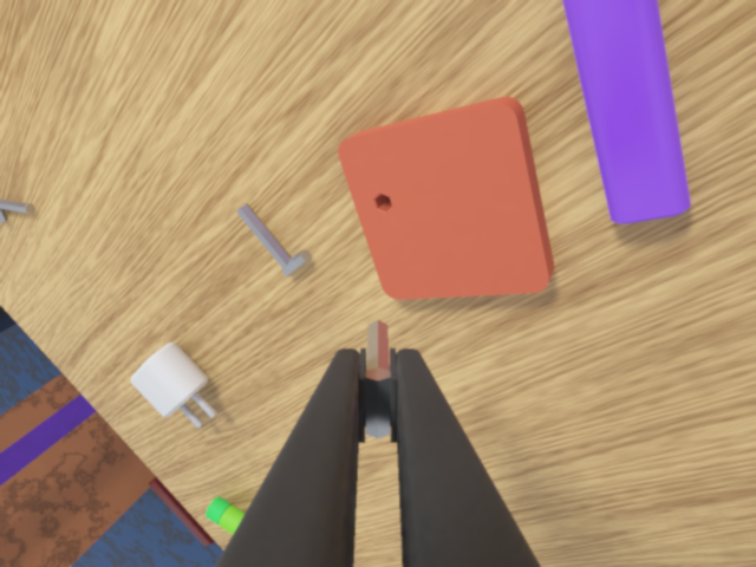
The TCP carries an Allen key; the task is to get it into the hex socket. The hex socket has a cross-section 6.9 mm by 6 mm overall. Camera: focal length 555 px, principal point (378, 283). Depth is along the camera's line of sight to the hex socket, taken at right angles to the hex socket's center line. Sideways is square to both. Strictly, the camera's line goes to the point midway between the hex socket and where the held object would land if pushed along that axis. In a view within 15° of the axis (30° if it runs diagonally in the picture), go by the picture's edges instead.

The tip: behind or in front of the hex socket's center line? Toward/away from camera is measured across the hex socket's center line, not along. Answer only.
In front
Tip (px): (377, 329)
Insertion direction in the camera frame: [0.44, -0.47, 0.76]
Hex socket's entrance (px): (383, 203)
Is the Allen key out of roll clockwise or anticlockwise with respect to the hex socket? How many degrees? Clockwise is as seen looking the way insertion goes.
16 degrees clockwise
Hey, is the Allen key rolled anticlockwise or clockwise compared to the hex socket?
Clockwise
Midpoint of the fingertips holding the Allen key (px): (377, 377)
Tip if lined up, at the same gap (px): (306, 266)
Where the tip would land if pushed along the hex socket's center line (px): (441, 253)
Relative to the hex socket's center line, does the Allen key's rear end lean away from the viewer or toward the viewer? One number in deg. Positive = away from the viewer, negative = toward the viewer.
-27
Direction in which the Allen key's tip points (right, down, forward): [0.00, -0.31, 0.95]
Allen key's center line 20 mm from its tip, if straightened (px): (343, 370)
